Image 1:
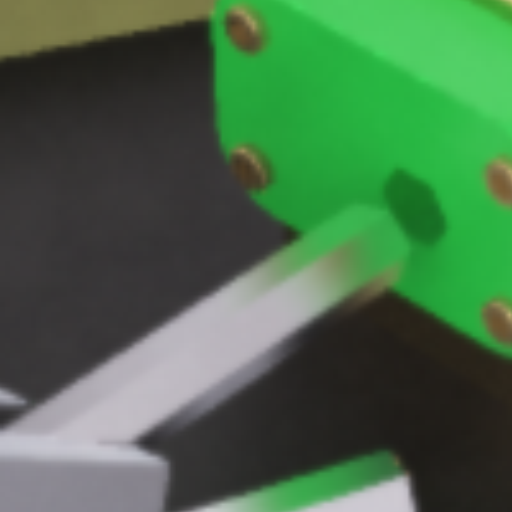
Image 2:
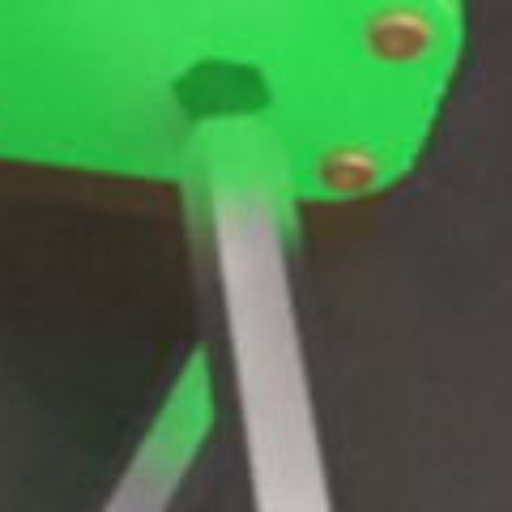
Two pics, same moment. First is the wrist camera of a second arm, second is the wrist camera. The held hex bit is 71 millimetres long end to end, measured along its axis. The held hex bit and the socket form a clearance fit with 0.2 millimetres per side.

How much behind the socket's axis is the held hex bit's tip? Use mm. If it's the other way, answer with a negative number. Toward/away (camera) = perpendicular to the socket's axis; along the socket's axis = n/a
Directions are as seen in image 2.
0.1
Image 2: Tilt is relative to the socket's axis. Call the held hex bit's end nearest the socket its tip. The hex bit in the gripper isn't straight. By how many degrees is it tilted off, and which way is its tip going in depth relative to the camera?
8°, tip away from the camera
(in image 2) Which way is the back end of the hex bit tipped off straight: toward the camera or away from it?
The back end is tipped toward the camera.
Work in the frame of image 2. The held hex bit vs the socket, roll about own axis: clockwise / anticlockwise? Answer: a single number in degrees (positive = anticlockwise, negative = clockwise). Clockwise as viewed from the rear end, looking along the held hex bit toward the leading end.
13
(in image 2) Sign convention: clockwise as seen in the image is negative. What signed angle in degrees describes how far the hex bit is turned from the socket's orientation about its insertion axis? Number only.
13
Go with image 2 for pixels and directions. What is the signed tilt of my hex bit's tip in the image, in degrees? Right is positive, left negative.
-8°
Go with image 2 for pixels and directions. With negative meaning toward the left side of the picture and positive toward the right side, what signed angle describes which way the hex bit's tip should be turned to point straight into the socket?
+8°
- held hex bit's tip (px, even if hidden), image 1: [379, 240]
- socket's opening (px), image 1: [414, 207]
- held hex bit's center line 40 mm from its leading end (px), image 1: [99, 425]
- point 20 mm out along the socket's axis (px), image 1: [263, 311]
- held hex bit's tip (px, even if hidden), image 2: [229, 147]
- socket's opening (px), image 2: [222, 93]
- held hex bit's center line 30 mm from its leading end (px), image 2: [279, 448]
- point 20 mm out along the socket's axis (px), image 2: [212, 294]
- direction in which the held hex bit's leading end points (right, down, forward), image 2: [-0.17, -0.66, 0.73]
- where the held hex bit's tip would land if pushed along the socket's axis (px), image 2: [232, 94]
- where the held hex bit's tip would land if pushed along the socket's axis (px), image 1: [421, 211]
